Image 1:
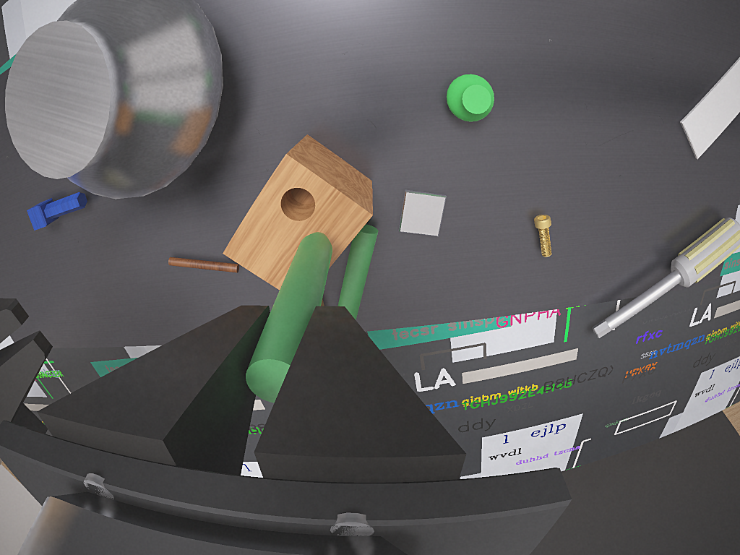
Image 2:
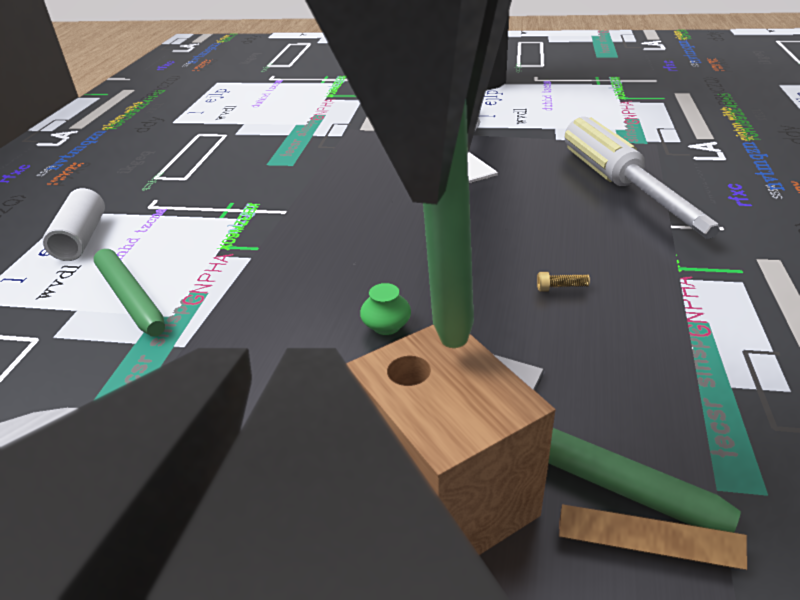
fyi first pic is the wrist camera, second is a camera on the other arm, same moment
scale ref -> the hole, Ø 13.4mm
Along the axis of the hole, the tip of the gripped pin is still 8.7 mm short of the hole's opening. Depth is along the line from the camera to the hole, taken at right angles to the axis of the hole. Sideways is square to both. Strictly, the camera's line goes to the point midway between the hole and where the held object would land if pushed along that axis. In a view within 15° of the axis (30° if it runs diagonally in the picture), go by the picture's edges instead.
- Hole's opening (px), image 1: [297, 204]
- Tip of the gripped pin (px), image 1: [318, 242]
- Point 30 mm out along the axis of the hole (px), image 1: [281, 235]
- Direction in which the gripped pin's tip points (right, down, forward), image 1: [0.00, -0.45, 0.89]
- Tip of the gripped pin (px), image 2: [454, 339]
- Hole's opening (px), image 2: [408, 370]
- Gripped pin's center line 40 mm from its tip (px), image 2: [447, 222]
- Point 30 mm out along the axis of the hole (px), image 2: [404, 291]
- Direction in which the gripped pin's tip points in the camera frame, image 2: [0.10, 0.80, 0.59]
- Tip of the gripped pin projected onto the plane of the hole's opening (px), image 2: [454, 360]
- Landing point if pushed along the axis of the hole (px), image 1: [320, 233]
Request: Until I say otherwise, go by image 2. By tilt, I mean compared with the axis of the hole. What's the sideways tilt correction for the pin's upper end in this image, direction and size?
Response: Right, 3°
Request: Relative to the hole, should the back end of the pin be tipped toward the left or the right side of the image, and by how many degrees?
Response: Toward the right side, 3 degrees
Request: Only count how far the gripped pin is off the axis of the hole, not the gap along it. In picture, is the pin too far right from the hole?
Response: Yes
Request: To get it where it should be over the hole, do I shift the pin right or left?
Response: left
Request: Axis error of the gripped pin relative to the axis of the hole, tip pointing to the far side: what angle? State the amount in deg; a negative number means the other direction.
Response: -1
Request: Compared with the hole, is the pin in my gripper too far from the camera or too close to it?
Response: It's too far from the camera.
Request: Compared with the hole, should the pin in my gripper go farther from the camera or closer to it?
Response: It should go closer to the camera.
